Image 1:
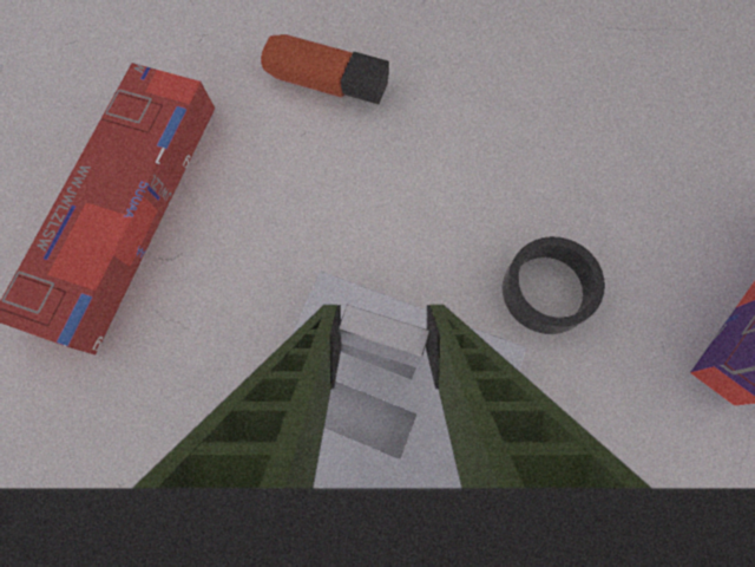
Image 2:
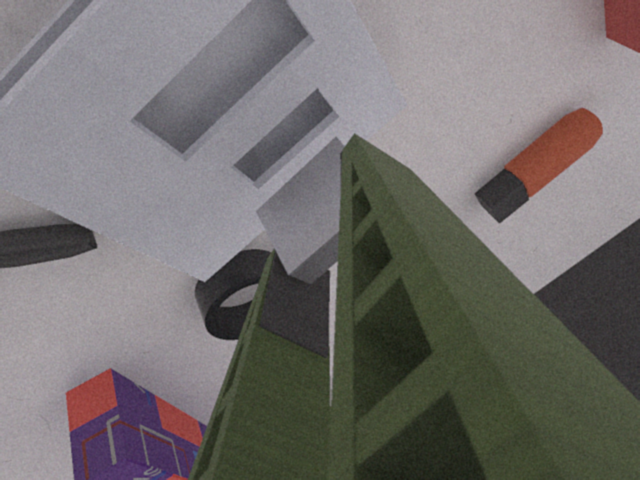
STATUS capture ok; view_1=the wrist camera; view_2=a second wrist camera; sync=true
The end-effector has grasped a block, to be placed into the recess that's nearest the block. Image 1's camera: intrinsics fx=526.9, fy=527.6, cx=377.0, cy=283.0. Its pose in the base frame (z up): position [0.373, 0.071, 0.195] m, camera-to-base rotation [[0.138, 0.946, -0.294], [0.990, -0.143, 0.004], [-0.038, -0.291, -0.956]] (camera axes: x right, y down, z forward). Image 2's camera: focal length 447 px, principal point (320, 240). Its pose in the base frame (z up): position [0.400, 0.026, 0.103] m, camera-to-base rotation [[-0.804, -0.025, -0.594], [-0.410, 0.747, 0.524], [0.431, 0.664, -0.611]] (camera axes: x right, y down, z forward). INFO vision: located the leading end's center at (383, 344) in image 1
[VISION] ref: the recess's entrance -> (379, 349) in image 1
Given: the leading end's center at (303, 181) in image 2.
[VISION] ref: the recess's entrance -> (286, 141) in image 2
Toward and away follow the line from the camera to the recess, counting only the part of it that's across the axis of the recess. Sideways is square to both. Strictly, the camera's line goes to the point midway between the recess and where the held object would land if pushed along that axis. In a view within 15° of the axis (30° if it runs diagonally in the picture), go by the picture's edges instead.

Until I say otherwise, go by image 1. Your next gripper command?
Tilt the block's tail end 2 deg to the left, pivoting on its leading end. Twist it 4 deg clockwise, as seen from its tail end. Move the block 1.9 mm to the left. Then slide it straight in.

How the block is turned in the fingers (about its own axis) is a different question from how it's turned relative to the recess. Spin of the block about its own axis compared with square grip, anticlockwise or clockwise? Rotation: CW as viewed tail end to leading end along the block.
Clockwise

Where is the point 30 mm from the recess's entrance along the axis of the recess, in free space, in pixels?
(375, 331)

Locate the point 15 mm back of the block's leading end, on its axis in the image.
(383, 333)

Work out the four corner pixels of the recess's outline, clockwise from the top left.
(347, 320), (423, 349), (411, 379), (335, 349)

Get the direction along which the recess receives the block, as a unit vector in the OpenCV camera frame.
[0.04, 0.29, 0.96]

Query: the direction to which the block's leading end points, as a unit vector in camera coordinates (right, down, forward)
[0.00, 0.31, 0.95]

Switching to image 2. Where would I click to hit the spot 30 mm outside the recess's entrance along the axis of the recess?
(341, 217)

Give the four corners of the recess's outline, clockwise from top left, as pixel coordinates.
(230, 167), (317, 87), (339, 116), (258, 189)

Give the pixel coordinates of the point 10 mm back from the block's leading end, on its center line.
(322, 209)

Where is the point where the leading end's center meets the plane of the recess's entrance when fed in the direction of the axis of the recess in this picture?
(279, 146)

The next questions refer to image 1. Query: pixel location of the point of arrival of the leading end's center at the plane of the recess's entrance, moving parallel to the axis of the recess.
(384, 352)

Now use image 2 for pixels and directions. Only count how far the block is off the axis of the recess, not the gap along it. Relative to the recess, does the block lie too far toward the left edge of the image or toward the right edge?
It lies too far toward the left edge.

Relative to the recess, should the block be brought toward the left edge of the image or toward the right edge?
It should be brought toward the right edge.
